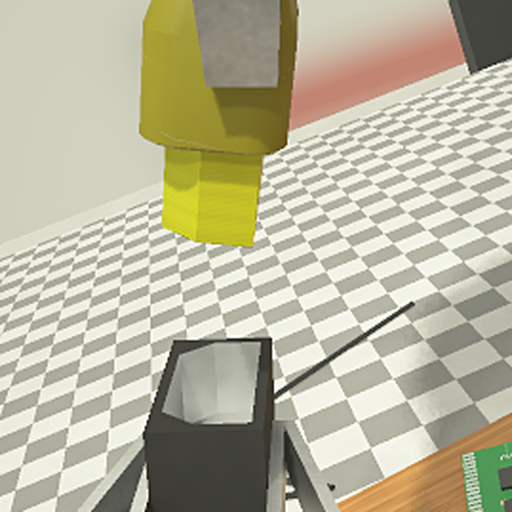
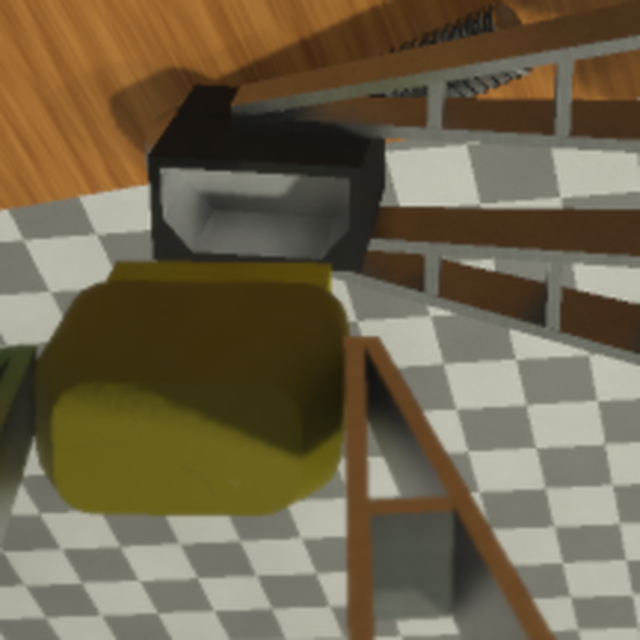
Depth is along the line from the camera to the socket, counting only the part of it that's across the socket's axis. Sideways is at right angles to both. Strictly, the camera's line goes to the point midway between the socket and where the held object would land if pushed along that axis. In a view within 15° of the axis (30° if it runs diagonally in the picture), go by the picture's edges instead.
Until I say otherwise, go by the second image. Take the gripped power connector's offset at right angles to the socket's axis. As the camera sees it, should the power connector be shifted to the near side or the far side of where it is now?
the far side
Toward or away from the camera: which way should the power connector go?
Away from the camera
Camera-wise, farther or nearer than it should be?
Nearer
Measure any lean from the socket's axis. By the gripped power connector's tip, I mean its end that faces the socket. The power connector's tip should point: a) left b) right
b
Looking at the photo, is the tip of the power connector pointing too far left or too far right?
It's pointing too far left.
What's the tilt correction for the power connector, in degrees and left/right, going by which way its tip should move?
2° right
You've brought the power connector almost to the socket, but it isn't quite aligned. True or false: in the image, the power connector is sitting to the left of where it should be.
False
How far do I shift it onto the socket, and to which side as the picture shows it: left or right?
1.3 mm to the left
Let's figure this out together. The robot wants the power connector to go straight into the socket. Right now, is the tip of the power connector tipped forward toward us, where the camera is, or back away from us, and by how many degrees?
Back away from us, 9 degrees.
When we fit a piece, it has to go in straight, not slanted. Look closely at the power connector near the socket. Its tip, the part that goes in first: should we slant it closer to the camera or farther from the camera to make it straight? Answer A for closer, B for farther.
A
